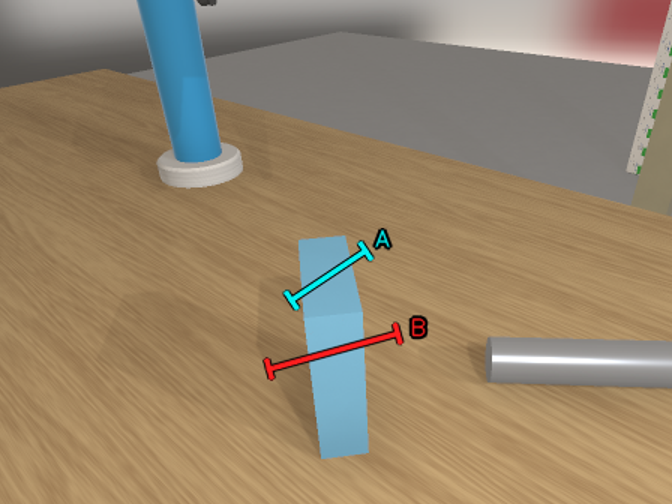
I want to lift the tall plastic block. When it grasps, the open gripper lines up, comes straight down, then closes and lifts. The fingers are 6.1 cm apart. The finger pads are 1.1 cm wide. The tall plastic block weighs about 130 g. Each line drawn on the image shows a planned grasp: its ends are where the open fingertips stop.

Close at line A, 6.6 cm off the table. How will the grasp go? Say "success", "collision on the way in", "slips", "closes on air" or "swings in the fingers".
slips
